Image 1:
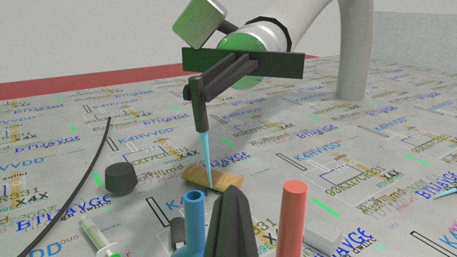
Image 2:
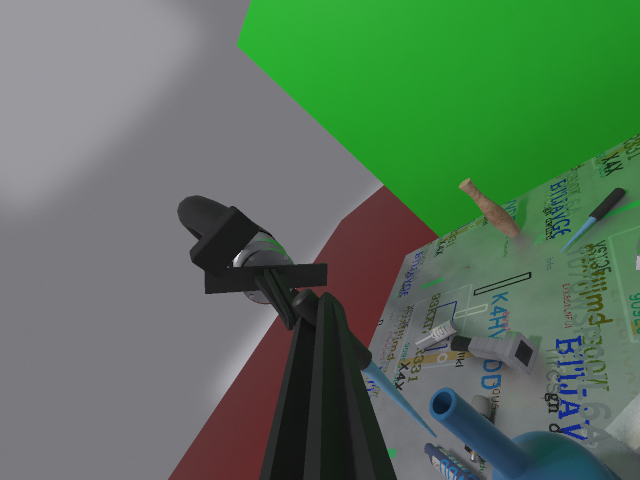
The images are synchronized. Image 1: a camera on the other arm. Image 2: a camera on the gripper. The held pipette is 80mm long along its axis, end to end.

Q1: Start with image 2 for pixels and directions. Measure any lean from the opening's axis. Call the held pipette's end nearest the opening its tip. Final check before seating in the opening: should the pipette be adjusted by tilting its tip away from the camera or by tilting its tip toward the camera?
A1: It should be adjusted by tilting its tip 2° toward the camera.
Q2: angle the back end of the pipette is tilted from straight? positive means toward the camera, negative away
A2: +2°
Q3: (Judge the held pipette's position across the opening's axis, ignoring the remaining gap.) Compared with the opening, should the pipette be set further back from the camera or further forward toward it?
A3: Further back
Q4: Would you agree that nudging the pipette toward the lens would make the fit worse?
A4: Yes
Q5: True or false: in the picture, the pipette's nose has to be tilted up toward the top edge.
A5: True
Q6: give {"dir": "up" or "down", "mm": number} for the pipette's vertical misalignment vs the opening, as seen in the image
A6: {"dir": "down", "mm": 12.3}
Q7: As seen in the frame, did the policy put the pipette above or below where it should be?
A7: Below
